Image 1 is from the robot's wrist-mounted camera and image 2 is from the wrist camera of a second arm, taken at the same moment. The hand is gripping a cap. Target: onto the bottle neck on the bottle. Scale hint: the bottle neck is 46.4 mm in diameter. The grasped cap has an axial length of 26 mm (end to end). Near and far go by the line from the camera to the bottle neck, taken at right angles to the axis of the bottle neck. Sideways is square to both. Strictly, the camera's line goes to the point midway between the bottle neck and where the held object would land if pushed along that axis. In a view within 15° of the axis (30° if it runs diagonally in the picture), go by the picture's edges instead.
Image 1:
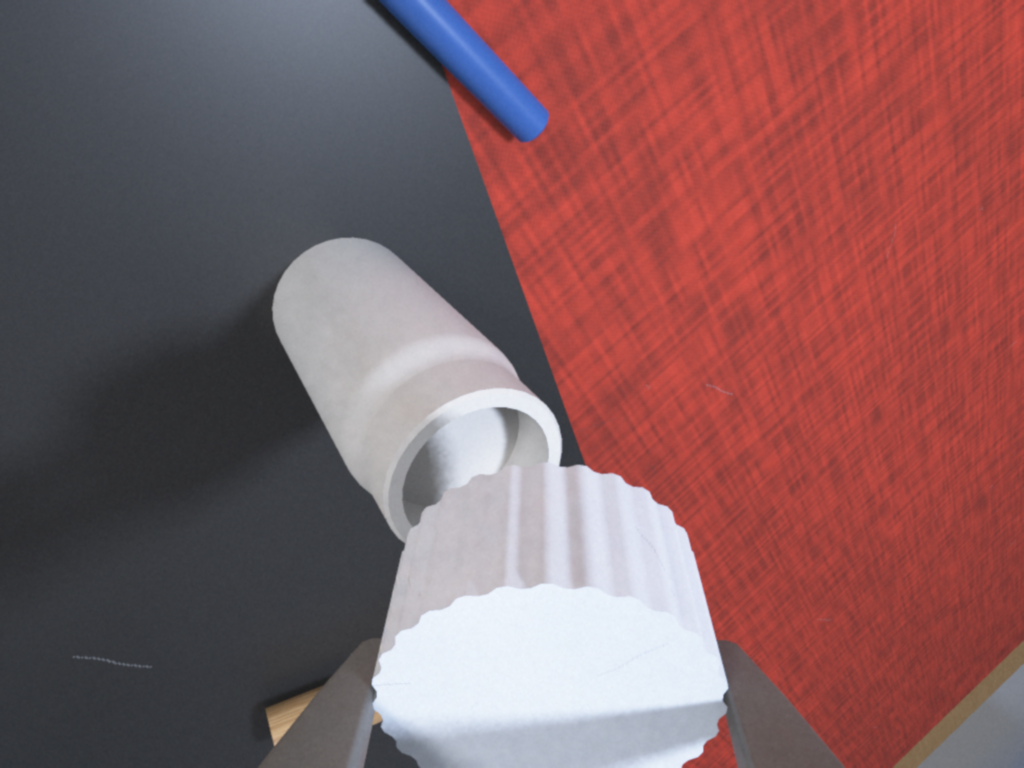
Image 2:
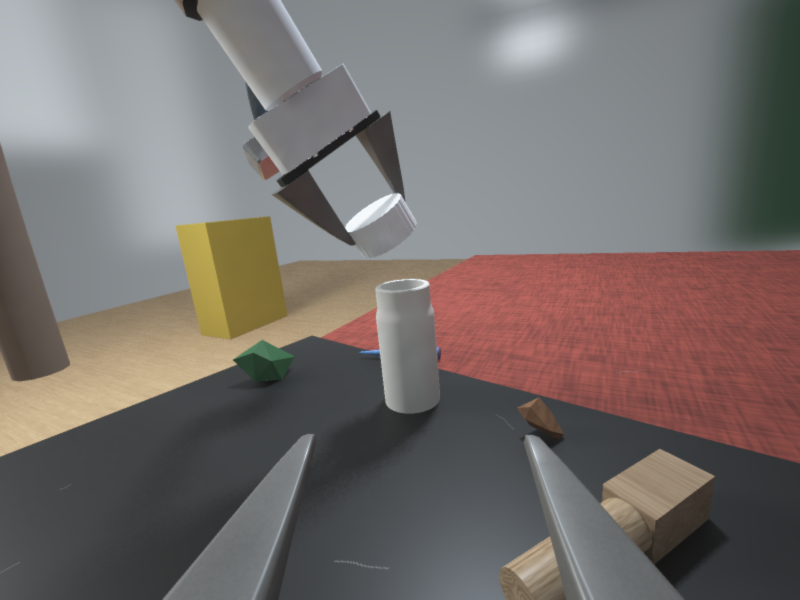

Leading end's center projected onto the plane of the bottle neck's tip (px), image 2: (393, 284)
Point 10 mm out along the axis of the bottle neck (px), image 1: (498, 502)
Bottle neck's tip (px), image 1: (479, 477)
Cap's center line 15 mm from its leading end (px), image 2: (379, 223)
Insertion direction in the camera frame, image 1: [-0.47, -0.46, 0.76]
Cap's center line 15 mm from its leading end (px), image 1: (547, 647)
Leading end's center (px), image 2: (388, 238)

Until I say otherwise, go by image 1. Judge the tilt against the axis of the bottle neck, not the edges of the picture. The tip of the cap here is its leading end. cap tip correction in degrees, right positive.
-26

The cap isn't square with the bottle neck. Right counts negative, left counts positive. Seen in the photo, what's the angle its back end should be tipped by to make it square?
-26°

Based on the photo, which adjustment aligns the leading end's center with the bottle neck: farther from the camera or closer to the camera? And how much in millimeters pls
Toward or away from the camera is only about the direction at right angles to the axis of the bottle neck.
8.1 mm farther

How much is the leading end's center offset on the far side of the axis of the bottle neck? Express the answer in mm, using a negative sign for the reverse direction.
-8.1
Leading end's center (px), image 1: (546, 578)
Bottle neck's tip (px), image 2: (402, 284)
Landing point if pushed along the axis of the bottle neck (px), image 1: (458, 462)

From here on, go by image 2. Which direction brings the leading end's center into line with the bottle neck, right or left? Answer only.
Right
